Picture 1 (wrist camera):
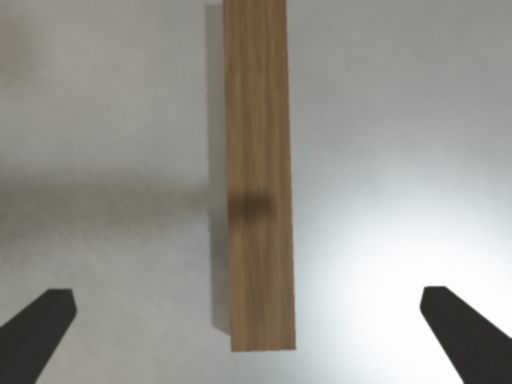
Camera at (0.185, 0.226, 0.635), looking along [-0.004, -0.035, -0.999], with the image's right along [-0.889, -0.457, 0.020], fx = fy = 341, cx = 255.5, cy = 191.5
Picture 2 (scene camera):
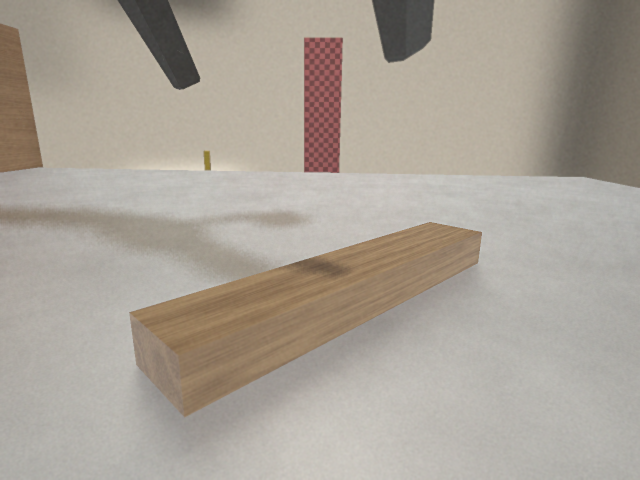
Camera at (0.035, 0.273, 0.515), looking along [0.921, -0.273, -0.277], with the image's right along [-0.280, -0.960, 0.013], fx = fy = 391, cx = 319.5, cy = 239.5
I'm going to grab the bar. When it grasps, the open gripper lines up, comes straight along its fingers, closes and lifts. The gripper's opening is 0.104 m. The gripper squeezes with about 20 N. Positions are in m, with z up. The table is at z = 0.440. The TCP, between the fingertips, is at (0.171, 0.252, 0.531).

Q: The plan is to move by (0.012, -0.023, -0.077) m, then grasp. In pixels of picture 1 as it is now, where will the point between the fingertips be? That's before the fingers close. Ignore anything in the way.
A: (248, 207)

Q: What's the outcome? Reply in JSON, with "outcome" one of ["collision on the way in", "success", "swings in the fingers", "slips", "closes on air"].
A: {"outcome": "success"}

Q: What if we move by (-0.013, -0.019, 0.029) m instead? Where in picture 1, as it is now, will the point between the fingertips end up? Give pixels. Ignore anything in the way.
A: (344, 283)

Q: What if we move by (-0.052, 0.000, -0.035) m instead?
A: (365, 332)

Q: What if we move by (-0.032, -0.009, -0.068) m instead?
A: (313, 272)
